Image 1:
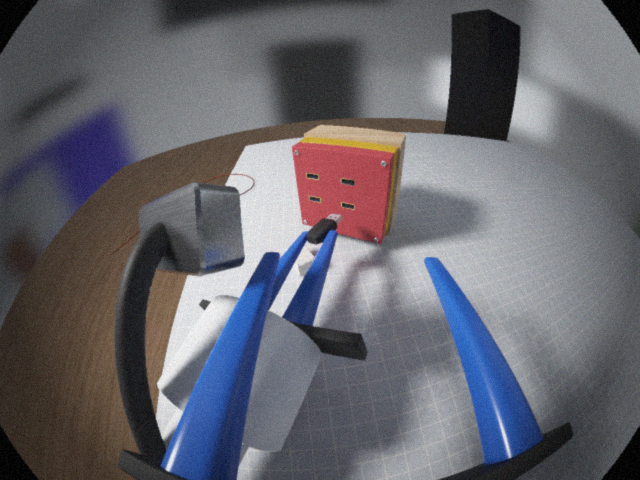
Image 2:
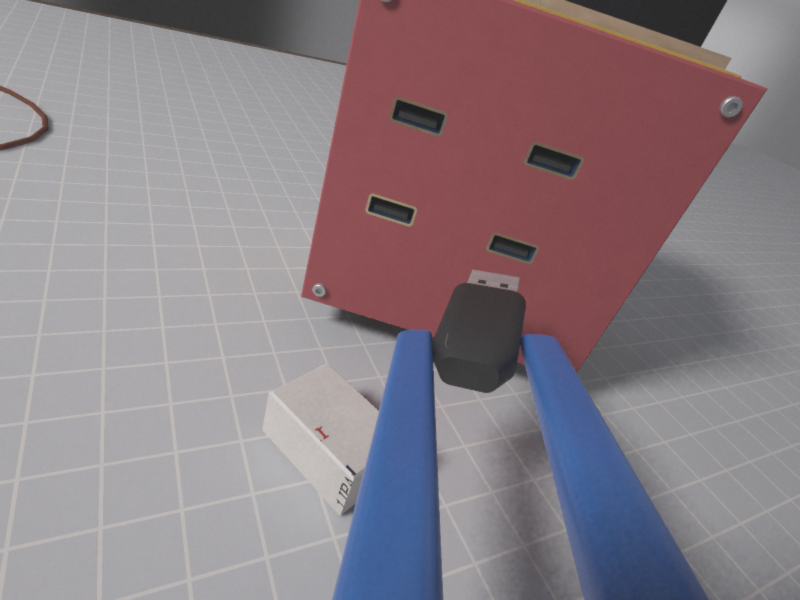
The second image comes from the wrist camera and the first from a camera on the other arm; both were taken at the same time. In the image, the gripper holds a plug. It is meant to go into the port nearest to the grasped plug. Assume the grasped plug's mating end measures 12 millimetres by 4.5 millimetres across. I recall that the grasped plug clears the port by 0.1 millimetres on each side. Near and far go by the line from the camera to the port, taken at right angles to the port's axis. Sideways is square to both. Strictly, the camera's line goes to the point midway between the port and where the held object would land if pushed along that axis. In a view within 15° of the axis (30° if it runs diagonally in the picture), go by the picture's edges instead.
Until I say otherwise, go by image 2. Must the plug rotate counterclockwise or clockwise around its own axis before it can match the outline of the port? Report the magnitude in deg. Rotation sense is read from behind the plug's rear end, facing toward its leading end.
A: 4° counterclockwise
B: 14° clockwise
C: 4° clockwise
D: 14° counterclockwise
B
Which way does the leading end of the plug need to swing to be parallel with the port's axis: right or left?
left
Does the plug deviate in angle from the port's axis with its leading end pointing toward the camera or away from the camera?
away
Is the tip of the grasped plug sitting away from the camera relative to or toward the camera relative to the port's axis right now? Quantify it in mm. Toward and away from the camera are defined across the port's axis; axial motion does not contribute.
away, 0.2 mm
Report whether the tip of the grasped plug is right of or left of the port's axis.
left
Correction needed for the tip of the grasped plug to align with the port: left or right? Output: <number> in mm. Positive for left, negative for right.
-5.4
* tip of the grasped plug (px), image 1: (336, 216)
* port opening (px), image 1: (347, 205)
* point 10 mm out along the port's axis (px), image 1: (344, 211)
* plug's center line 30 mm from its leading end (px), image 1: (317, 234)
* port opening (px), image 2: (512, 248)
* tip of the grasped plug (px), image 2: (494, 280)
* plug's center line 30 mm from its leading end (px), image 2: (475, 349)
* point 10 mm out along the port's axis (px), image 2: (514, 266)
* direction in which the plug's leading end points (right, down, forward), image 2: [0.29, -0.50, 0.82]
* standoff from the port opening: 15.9 mm
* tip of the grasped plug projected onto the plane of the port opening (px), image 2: (493, 251)
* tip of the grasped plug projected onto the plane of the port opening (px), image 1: (343, 207)
